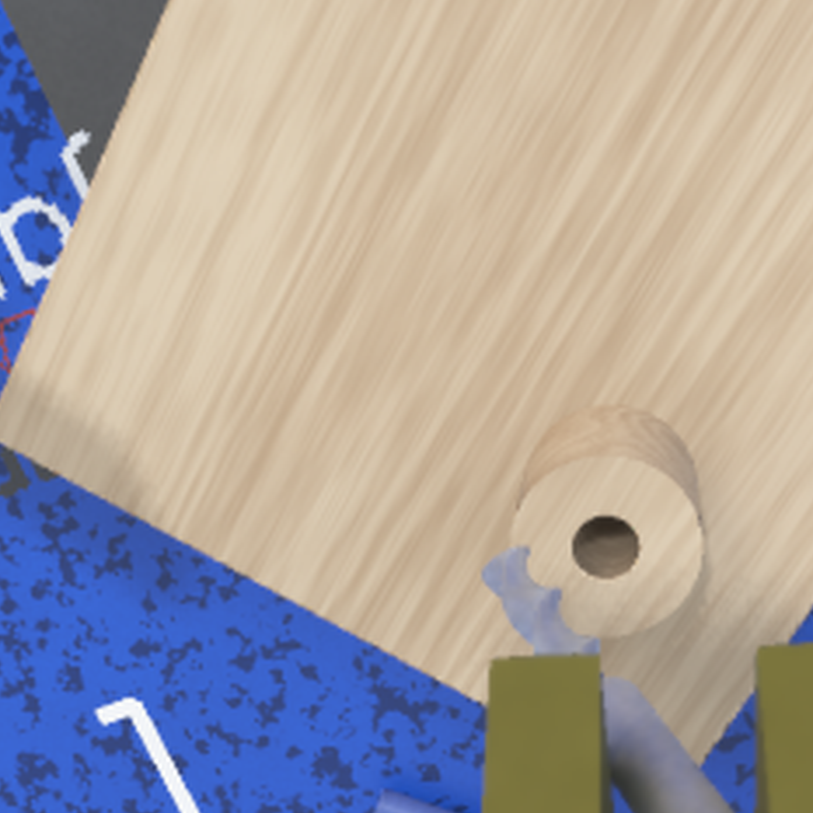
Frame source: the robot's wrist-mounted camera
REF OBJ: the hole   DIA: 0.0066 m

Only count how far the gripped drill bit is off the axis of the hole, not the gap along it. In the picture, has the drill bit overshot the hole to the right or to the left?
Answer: It has overshot to the left.
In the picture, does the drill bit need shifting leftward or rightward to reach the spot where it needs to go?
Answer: It needs shifting rightward.
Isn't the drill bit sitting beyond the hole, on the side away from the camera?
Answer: No
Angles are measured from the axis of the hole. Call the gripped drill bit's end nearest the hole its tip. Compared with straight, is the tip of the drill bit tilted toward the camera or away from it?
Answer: The tip is tilted 5° away from the camera.
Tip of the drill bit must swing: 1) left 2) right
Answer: 2
